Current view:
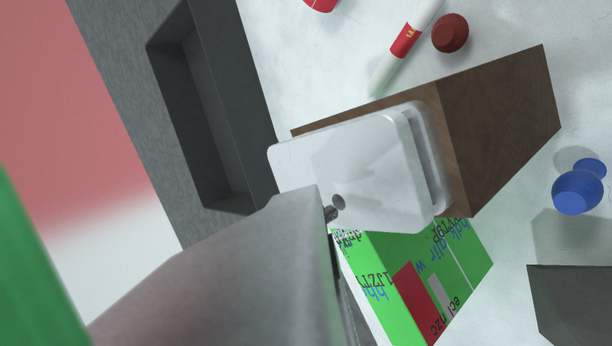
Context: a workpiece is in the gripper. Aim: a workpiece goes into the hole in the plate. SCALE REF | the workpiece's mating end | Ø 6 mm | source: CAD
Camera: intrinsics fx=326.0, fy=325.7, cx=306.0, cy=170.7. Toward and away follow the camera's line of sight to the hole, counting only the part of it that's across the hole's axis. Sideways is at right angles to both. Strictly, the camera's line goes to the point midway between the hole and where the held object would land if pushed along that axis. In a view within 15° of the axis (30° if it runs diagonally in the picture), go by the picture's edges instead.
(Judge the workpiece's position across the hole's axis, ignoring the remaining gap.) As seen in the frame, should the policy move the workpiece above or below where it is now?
Above
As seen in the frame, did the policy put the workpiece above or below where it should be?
Below
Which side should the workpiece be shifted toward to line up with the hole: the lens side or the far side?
the far side
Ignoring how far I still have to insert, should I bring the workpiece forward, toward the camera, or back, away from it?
I should bring it back.
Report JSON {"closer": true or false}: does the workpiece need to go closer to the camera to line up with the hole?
{"closer": false}
